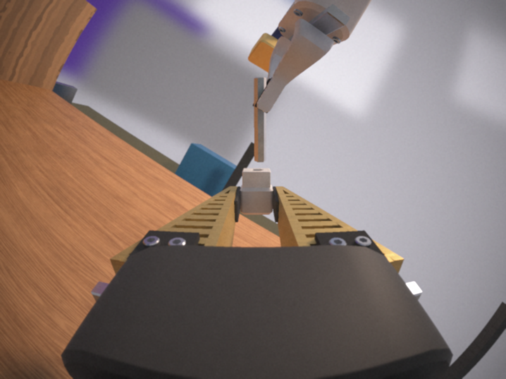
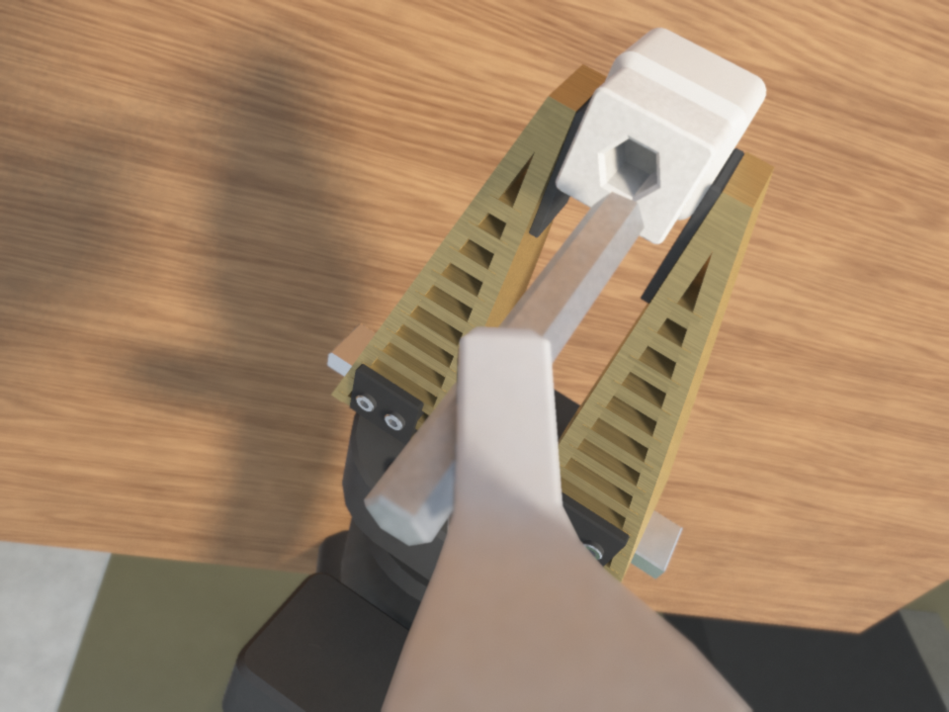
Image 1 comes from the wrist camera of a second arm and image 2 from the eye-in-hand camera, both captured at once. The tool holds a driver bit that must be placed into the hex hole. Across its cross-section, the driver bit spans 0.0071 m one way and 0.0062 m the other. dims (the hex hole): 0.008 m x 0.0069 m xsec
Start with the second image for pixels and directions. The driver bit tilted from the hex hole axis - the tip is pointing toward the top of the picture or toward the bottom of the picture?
up
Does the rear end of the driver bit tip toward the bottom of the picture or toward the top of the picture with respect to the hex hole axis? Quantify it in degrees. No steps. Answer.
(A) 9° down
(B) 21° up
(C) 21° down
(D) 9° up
A
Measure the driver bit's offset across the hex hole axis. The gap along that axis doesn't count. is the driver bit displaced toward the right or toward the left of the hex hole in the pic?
toward the right
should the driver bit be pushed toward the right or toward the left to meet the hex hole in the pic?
toward the left
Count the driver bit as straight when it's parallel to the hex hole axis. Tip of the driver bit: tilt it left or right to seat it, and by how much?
Left by 3°
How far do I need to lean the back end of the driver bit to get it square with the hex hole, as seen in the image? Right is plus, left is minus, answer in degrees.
3°
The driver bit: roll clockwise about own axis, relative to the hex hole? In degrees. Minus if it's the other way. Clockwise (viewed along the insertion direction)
-7
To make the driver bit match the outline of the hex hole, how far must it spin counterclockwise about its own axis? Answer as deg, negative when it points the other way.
-7
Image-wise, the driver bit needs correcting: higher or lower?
Higher
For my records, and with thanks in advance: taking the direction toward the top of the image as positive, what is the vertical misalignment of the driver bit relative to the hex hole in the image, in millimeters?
-3 mm
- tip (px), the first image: (260, 161)
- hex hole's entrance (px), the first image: (256, 169)
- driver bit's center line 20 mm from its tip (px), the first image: (260, 128)
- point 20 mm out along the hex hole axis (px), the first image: (256, 137)
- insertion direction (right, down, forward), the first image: [0.00, 0.97, 0.23]
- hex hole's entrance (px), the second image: (629, 170)
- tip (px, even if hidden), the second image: (620, 214)
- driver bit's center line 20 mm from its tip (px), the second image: (548, 312)
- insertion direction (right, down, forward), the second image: [0.47, -0.55, 0.69]
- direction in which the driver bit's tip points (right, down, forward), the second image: [0.51, -0.66, 0.56]
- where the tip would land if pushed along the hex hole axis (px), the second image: (634, 195)
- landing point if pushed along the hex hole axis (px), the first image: (260, 170)
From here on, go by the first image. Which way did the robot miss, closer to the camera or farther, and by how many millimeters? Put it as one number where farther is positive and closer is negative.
-3 mm
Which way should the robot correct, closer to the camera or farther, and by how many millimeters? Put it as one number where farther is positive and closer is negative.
+3 mm
